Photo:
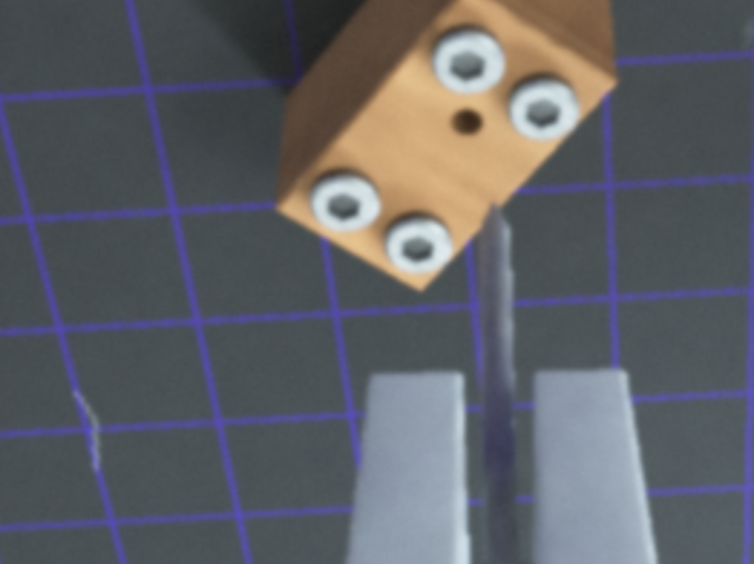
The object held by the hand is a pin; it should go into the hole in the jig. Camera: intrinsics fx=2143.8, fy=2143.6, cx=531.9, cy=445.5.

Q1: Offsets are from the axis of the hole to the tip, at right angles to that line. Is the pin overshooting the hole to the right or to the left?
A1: right
